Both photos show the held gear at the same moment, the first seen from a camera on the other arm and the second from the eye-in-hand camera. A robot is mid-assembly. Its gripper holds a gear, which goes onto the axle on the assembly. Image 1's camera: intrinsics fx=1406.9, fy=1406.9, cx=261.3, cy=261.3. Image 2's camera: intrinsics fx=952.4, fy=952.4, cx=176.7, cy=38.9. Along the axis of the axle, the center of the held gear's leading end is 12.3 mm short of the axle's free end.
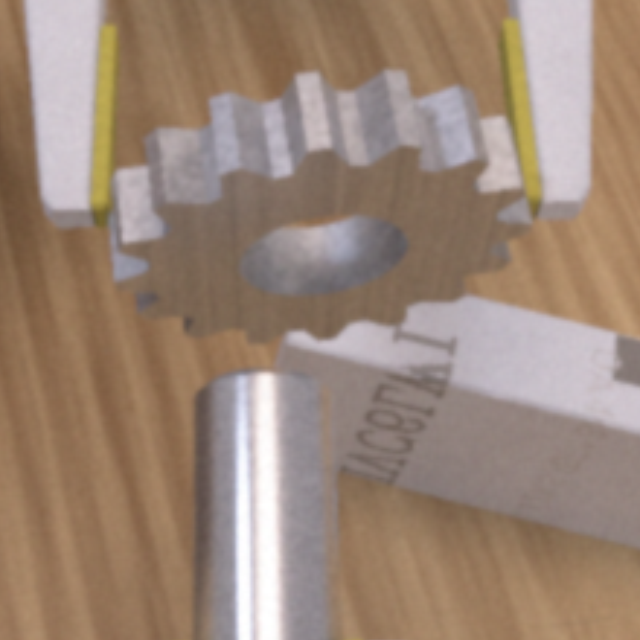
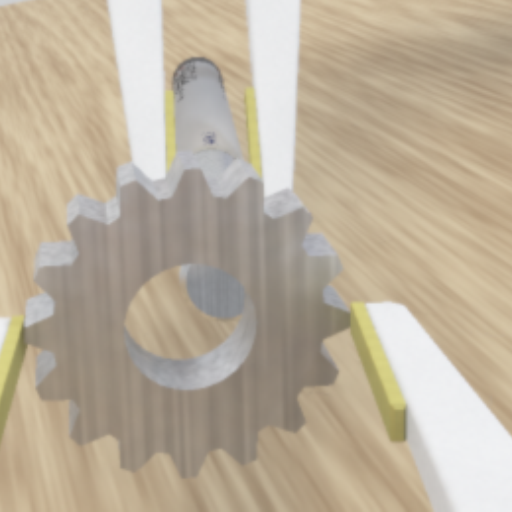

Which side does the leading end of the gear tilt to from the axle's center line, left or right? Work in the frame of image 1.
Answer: right

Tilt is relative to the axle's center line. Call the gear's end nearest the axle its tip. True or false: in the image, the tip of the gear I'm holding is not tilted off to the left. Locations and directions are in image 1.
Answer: True

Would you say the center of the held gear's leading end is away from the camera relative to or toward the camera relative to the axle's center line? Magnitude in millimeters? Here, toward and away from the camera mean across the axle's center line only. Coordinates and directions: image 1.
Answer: toward, 2.9 mm

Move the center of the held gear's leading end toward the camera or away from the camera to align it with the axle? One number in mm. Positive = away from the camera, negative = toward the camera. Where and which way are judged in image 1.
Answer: 2.9
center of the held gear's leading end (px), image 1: (323, 257)
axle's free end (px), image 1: (263, 390)
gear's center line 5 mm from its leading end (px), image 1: (316, 212)
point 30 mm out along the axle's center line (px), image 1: (258, 118)
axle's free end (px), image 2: (224, 281)
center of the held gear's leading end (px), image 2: (183, 300)
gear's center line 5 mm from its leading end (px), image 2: (188, 317)
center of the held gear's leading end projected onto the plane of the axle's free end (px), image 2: (181, 263)
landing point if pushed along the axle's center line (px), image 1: (328, 377)

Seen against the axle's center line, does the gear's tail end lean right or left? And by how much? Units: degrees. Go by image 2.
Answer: right, 6.5 deg

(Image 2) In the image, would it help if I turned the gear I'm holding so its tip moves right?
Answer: Yes
